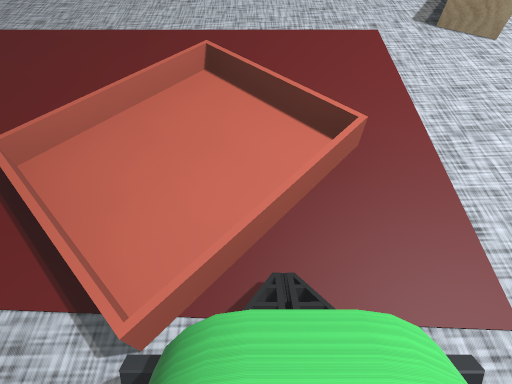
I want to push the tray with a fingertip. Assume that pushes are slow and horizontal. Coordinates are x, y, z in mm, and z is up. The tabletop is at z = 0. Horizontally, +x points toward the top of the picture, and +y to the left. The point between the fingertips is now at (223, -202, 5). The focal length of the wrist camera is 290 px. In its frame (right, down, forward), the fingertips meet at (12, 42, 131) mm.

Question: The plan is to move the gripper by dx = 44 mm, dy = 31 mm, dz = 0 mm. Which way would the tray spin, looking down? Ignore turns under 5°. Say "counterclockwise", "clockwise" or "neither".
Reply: neither

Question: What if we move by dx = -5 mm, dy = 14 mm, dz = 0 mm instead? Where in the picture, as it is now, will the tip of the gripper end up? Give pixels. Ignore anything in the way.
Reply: (252, 295)

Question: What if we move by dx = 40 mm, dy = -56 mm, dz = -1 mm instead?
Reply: (382, 211)

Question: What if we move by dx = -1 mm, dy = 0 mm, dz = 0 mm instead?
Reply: (283, 286)
